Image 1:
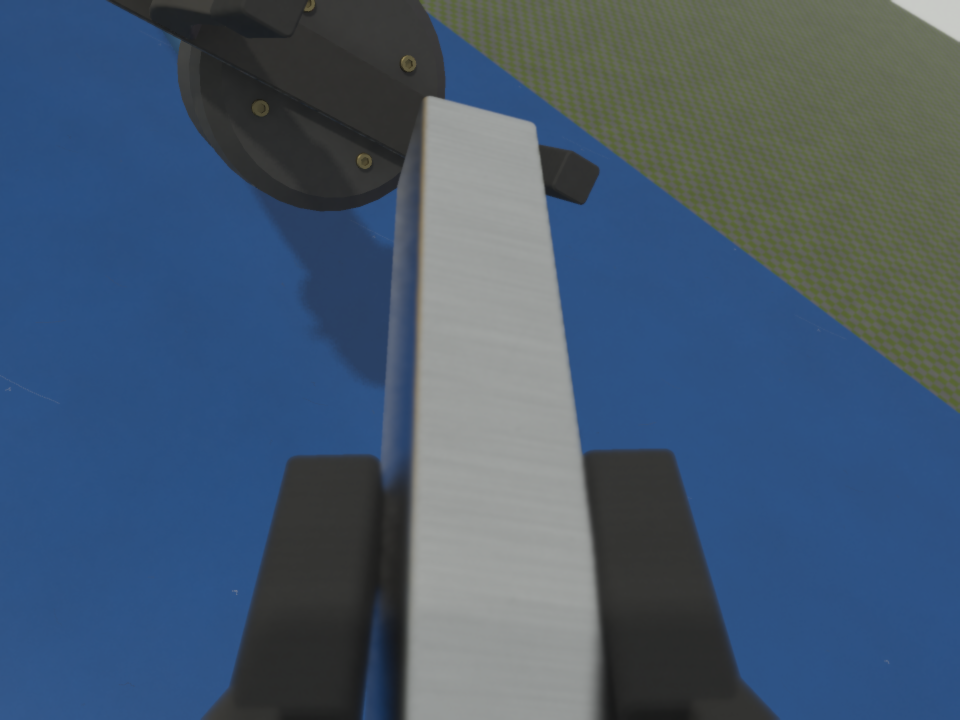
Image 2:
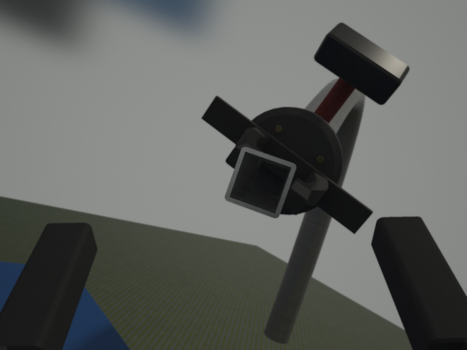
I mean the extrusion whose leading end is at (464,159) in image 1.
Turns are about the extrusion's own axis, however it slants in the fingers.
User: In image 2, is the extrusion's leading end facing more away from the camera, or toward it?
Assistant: toward

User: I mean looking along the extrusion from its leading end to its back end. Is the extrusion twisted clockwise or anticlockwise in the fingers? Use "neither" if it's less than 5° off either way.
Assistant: anticlockwise

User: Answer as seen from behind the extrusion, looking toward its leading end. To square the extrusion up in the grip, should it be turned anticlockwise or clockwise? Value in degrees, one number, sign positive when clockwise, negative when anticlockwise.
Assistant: -18
